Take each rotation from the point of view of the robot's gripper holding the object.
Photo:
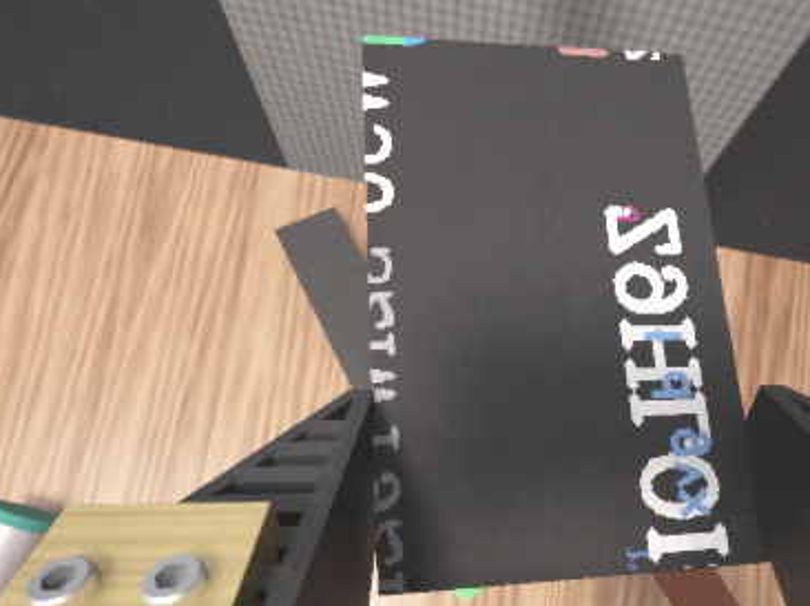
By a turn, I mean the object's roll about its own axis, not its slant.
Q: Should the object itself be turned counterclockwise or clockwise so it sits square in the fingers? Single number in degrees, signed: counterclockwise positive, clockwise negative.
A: +6
